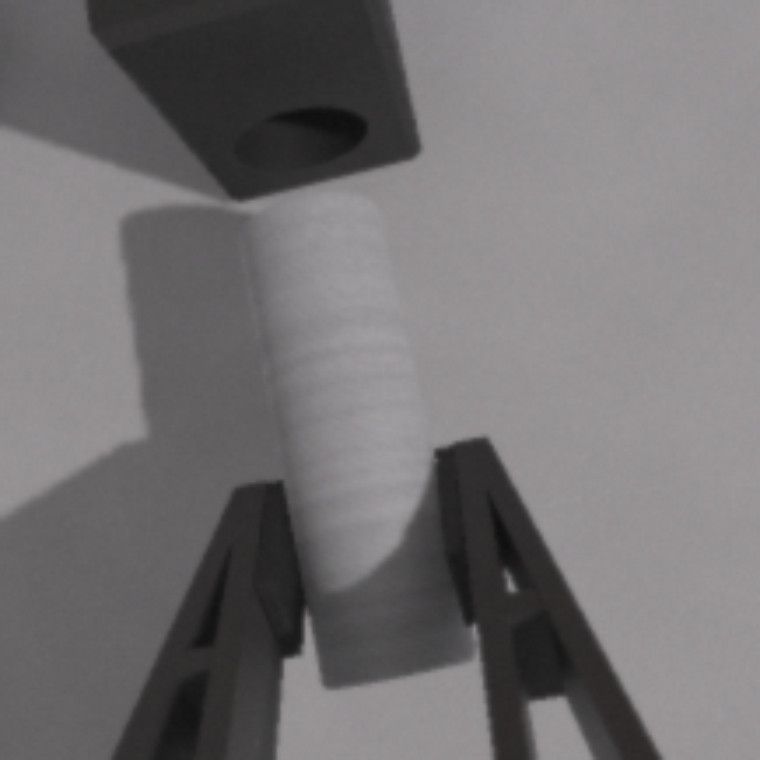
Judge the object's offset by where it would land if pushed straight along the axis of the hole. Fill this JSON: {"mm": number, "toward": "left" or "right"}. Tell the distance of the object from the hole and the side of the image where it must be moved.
{"mm": 1.2, "toward": "right"}
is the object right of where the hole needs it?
no
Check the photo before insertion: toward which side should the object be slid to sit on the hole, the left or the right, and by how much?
The right, 1.2 mm
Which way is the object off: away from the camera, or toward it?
toward
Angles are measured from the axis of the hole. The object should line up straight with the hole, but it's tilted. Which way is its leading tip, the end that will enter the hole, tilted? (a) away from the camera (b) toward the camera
a
